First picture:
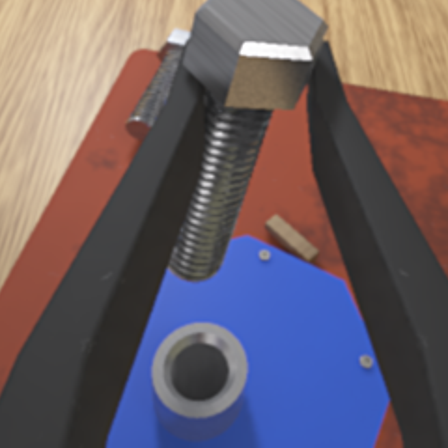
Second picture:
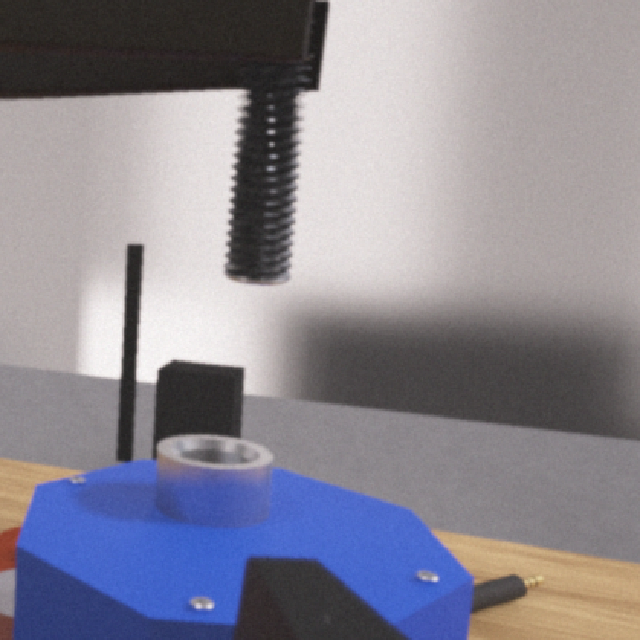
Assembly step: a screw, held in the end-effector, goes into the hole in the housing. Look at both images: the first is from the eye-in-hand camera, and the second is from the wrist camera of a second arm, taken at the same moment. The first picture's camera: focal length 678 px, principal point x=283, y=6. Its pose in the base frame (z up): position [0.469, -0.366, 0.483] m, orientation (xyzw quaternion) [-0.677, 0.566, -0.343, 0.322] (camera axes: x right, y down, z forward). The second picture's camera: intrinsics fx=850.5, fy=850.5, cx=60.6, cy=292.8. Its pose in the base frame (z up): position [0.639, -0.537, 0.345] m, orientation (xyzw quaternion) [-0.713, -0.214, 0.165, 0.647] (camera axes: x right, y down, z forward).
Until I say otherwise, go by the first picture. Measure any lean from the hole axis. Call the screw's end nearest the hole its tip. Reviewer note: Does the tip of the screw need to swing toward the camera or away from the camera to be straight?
The tip needs to swing 2° away from the camera.

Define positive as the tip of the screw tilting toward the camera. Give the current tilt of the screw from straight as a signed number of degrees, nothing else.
2

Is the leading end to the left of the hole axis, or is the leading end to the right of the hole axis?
Left

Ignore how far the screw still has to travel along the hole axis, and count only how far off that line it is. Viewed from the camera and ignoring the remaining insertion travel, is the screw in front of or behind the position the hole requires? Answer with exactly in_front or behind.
behind

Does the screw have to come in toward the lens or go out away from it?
in

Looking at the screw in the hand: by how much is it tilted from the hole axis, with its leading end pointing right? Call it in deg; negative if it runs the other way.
-9

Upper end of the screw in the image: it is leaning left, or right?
right

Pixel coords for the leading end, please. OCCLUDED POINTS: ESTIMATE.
x=193, y=257

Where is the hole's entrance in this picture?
x=200, y=367

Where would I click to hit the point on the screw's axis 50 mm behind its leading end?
x=236, y=113

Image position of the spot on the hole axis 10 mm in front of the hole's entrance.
x=201, y=348

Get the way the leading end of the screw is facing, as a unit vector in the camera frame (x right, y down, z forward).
[-0.26, 0.83, 0.50]

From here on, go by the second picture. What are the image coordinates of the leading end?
x=256, y=277

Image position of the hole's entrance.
x=214, y=451

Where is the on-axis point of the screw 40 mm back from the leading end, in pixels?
x=271, y=101

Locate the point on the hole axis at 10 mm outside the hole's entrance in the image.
x=217, y=409

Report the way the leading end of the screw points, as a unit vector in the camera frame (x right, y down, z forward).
[-0.02, 0.96, 0.27]

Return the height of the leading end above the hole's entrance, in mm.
41.7 mm

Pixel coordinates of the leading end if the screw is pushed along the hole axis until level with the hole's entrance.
x=244, y=451

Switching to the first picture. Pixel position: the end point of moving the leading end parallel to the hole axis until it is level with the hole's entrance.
x=189, y=345
